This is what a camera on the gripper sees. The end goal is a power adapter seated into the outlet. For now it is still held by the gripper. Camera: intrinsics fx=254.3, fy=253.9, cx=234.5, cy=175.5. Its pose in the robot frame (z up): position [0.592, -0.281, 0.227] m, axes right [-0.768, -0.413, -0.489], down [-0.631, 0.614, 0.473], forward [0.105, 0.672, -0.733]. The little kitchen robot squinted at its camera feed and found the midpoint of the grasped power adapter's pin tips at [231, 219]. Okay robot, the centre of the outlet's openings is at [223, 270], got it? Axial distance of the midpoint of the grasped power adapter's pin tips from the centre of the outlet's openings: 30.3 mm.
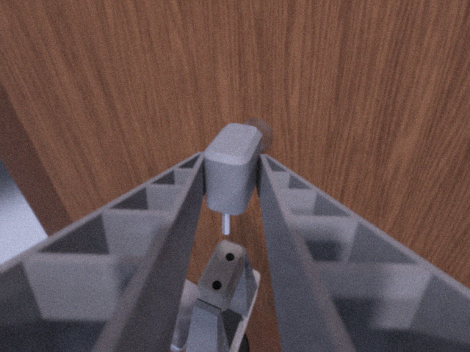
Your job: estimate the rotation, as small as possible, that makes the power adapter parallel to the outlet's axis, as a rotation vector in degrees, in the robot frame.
[-5, -2, -2]

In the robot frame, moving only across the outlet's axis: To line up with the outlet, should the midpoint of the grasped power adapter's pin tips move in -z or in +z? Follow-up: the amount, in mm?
+z, 14.9 mm

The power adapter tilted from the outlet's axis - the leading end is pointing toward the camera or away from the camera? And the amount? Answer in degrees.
toward, 6°

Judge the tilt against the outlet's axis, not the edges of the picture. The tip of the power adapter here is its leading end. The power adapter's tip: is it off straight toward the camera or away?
Toward, by 6°.

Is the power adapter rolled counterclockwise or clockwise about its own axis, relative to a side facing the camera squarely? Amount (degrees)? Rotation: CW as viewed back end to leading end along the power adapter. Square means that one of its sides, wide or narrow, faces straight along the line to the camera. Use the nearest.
clockwise, 17°

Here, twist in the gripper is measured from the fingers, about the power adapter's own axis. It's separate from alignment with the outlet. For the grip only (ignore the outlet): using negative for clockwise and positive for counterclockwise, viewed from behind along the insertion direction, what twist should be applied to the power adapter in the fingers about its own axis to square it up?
17°

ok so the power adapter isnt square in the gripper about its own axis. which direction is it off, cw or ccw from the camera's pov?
cw

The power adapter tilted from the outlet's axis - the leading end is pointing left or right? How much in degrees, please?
left, 1°

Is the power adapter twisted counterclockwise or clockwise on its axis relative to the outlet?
counterclockwise

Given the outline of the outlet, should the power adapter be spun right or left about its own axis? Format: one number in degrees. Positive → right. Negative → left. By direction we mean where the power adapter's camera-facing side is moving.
-4

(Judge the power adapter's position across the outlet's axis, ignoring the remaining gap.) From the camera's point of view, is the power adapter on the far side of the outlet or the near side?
The far side

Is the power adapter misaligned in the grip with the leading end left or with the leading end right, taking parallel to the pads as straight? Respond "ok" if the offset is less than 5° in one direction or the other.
ok

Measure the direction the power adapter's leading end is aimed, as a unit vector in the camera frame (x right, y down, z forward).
[-0.03, 0.79, 0.61]

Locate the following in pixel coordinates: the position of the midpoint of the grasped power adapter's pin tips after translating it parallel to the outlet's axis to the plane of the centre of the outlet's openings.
[231, 248]

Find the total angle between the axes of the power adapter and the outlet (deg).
6°
